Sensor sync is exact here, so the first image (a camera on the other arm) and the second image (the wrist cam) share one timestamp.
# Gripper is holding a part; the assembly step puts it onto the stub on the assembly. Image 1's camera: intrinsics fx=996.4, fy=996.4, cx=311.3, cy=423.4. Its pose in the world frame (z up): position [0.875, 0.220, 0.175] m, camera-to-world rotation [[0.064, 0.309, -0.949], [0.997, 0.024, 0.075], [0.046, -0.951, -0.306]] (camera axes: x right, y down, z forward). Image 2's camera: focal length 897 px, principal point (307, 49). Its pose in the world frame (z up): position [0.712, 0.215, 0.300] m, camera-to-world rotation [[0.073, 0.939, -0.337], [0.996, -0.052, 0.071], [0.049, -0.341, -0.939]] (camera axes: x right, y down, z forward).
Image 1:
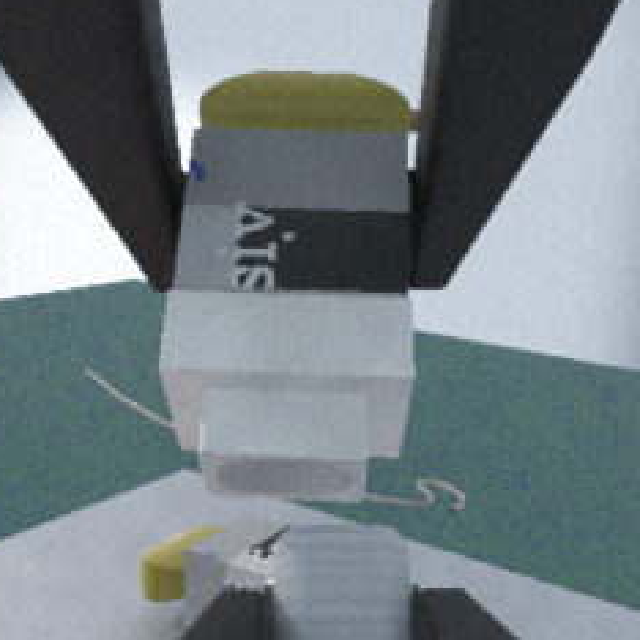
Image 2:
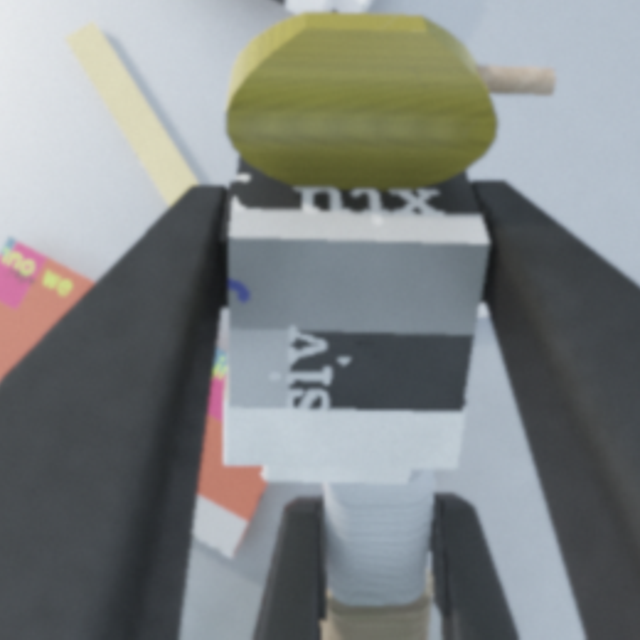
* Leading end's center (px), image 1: (284, 479)
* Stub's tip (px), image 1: (340, 534)
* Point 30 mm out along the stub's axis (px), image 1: (336, 367)
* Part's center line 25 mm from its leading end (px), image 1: (292, 346)
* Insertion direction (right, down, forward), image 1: [0.01, 0.91, -0.42]
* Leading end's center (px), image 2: (334, 443)
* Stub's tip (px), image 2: (379, 463)
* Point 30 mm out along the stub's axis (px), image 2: (383, 349)
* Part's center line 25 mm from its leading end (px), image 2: (341, 341)
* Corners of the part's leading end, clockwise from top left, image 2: (265, 405), (399, 408), (409, 485), (262, 482)
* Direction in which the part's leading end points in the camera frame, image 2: [-0.04, 0.90, 0.43]
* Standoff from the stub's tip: 9 mm
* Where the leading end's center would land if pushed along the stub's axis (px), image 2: (334, 474)
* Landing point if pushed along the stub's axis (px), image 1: (284, 529)

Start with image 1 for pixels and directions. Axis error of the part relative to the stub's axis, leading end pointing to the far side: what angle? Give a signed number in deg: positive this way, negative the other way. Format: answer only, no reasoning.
-2

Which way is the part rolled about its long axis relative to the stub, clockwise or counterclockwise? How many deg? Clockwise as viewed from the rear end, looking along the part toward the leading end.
Clockwise, 1°

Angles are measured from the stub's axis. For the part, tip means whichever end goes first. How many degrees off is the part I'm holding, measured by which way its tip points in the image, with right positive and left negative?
-3°

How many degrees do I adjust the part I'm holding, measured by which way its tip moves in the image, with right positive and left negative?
3°

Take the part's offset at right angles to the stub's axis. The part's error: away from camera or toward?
Toward the camera.

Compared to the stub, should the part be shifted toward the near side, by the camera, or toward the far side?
Toward the far side, 2 mm.

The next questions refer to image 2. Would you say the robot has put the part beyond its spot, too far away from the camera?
No

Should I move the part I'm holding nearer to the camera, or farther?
I should move it farther.
